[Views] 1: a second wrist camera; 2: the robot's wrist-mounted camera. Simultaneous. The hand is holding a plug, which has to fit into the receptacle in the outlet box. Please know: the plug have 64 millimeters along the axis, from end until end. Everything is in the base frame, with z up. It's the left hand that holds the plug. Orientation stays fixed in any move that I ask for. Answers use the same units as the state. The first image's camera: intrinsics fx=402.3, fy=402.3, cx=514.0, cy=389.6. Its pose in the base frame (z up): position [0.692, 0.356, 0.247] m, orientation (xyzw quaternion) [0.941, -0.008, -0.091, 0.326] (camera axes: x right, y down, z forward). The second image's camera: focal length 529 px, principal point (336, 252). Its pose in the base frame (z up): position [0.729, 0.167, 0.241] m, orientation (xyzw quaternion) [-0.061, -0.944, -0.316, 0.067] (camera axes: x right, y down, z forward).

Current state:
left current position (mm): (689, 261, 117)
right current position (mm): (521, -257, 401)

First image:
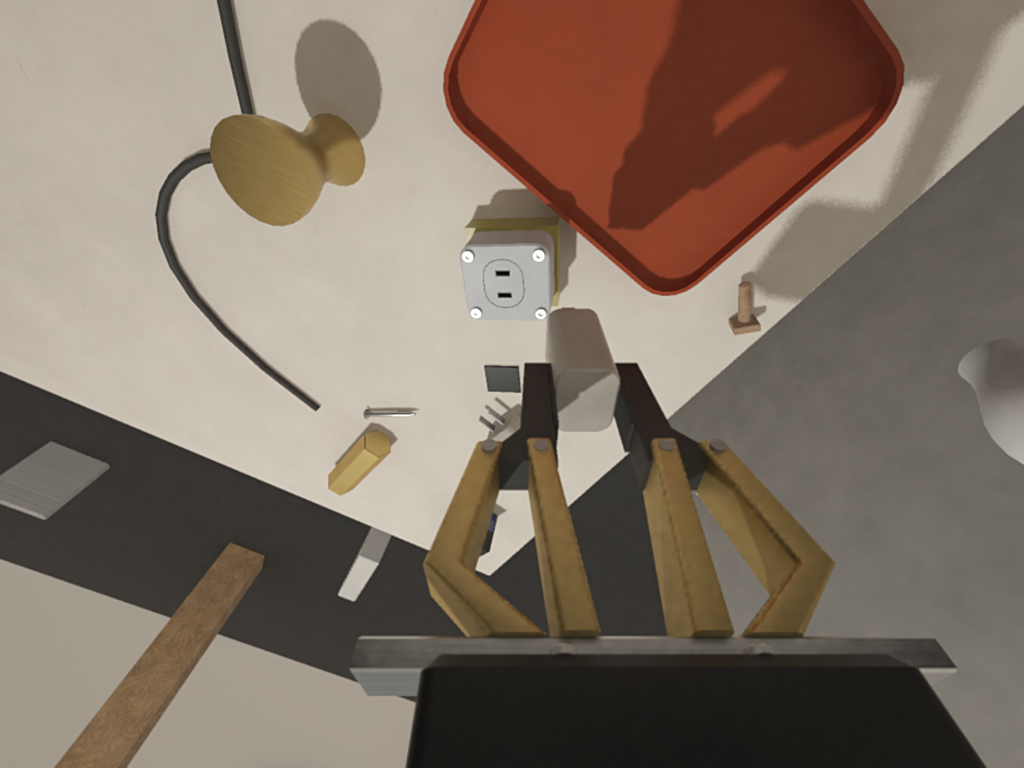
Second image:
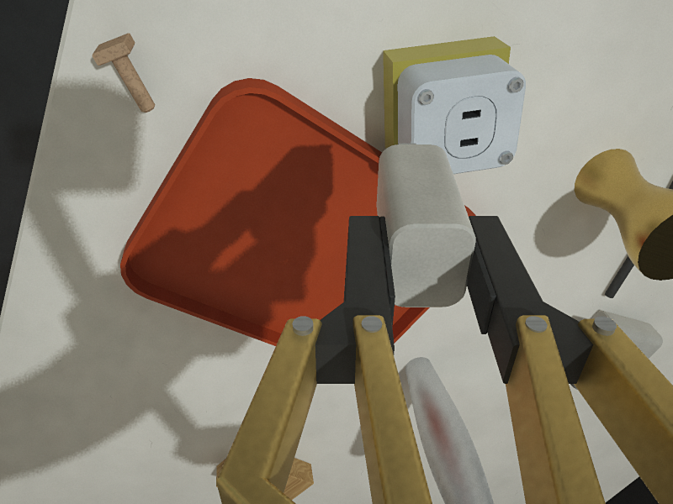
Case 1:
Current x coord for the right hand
521 mm
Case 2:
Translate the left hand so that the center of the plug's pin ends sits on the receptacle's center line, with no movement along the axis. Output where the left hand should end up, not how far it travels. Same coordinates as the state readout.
(652, 267, 117)
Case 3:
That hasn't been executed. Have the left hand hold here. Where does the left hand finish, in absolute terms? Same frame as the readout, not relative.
(689, 261, 117)
